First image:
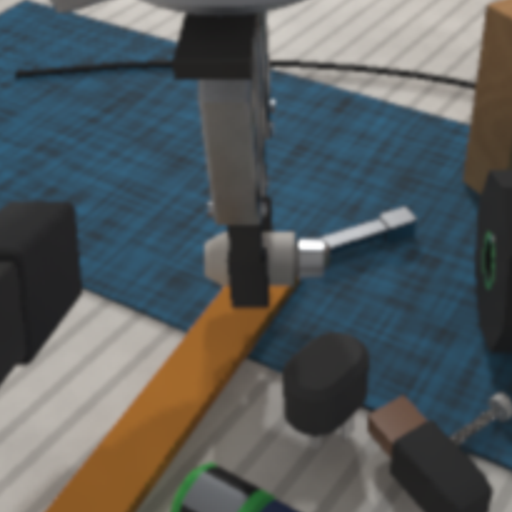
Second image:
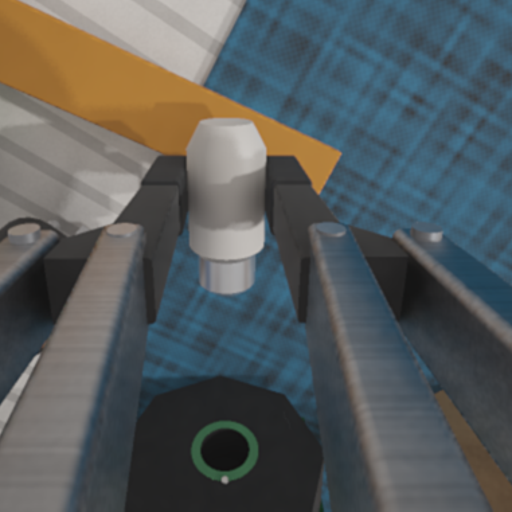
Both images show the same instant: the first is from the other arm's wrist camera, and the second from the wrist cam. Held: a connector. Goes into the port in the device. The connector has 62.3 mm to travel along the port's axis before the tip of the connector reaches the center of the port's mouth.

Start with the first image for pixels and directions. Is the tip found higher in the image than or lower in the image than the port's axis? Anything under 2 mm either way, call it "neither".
neither
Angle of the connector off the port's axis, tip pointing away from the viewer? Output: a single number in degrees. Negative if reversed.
0
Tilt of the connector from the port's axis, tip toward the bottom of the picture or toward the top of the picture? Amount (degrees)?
0 degrees
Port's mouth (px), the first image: (488, 260)
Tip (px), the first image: (329, 259)
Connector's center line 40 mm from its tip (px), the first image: (227, 259)
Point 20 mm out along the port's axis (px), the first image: (437, 260)
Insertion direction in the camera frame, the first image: [1.00, 0.00, -0.01]
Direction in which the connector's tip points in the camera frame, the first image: [1.00, 0.00, -0.01]
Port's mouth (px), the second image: (224, 448)
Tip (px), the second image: (226, 285)
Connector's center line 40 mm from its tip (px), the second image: (226, 153)
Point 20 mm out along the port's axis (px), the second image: (224, 401)
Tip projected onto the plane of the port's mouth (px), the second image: (227, 447)
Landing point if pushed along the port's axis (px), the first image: (488, 260)
